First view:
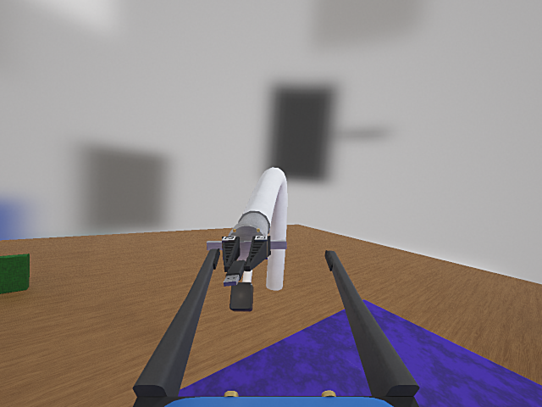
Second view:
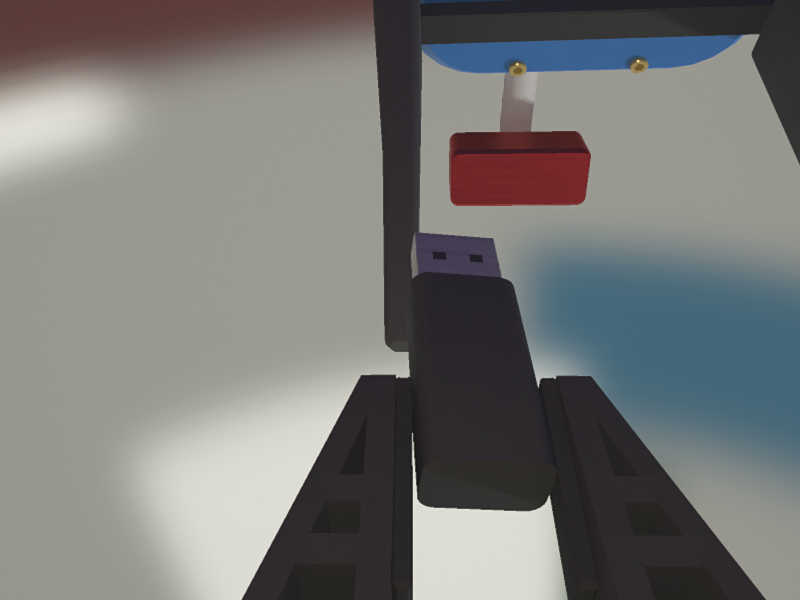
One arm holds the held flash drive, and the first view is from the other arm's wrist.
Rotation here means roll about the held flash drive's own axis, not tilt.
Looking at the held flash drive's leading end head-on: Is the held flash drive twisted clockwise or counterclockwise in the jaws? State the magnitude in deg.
Counterclockwise, 6.7 degrees
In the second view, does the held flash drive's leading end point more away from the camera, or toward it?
Away
